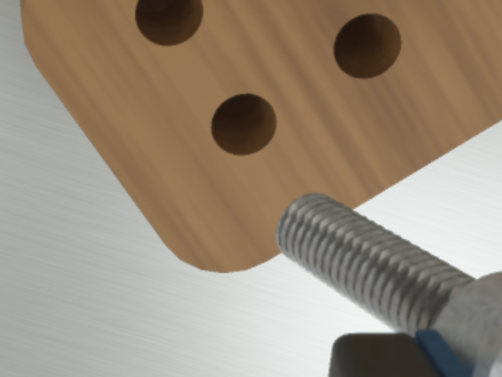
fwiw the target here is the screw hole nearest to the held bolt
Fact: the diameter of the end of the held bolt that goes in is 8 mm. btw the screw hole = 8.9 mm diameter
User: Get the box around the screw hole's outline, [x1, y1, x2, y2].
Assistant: [211, 93, 276, 155]

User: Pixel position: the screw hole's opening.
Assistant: [243, 124]

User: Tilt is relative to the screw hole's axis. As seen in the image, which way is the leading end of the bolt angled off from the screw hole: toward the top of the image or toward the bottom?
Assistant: bottom

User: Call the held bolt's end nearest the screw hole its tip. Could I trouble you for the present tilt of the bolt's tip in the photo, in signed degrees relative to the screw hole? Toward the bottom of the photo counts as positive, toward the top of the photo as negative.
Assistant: +3°

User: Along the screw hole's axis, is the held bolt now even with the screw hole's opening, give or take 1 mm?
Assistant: no

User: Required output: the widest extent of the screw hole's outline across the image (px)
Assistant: 67 px

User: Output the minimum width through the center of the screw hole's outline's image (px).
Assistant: 61 px

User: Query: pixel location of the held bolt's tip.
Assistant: [306, 226]

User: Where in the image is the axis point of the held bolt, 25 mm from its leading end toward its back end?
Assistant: [473, 330]

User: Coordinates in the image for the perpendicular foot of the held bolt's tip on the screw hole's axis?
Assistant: [309, 230]

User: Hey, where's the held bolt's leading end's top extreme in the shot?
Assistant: [308, 192]

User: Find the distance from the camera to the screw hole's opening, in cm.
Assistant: 15.2 cm

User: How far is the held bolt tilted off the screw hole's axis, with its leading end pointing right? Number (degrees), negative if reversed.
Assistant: -19

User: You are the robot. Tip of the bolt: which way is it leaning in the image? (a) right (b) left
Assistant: b

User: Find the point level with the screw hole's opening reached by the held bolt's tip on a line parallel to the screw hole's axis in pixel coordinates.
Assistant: [240, 121]

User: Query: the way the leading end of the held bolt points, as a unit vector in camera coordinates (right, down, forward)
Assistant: [-0.32, -0.29, 0.90]

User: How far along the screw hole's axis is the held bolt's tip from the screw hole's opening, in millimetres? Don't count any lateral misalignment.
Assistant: 33.9 mm

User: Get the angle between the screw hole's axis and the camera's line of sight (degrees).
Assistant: 23°
